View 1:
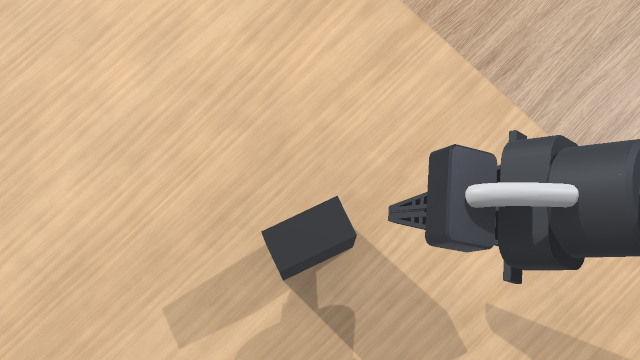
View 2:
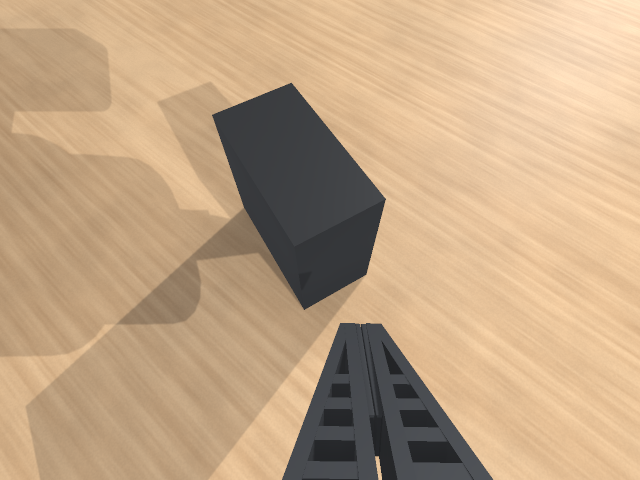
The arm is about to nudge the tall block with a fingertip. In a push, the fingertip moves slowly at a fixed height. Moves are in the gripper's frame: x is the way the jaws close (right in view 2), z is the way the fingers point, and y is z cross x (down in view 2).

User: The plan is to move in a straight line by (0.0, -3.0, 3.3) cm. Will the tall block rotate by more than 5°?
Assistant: Yes.
